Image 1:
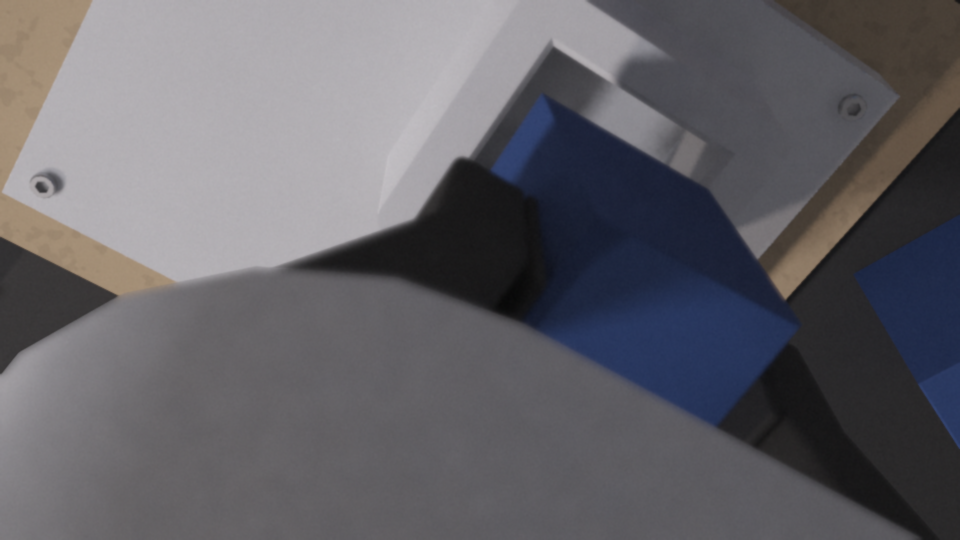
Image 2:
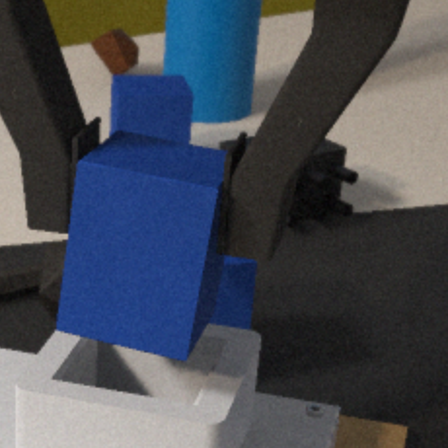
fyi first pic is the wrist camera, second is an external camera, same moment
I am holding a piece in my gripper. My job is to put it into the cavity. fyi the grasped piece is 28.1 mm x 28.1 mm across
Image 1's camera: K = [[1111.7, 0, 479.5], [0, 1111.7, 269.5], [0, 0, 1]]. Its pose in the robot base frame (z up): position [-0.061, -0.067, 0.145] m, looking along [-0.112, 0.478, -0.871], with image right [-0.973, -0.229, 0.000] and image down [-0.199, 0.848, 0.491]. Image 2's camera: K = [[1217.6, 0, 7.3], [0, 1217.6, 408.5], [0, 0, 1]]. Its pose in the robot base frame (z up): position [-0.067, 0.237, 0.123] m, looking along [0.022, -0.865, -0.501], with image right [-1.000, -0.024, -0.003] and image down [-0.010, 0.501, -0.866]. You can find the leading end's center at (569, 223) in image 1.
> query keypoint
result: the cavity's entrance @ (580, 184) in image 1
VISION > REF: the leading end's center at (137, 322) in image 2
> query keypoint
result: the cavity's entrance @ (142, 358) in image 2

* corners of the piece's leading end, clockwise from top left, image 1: (541, 91), (708, 188), (593, 339), (431, 258)
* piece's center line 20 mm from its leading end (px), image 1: (597, 294)
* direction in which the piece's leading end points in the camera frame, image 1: [-0.11, -0.48, 0.87]
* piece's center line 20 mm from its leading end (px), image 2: (151, 235)
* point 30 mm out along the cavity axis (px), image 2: (150, 232)
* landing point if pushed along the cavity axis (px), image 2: (134, 362)
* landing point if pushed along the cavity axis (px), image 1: (564, 193)
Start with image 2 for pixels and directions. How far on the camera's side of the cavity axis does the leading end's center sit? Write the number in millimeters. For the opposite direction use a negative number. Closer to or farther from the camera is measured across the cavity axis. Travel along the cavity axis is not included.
+2
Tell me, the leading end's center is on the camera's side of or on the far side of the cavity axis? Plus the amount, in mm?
2 mm to the camera's side
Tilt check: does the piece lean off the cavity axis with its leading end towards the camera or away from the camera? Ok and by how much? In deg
3 degrees towards
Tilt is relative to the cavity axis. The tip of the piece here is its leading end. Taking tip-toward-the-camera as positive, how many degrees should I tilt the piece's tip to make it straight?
-3 degrees
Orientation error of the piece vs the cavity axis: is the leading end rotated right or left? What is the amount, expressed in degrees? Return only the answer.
6 degrees left
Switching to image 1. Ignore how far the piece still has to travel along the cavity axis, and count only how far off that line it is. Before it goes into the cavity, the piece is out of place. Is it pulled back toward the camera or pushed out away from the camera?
Pushed out
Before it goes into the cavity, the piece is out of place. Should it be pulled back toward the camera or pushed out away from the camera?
Pulled back
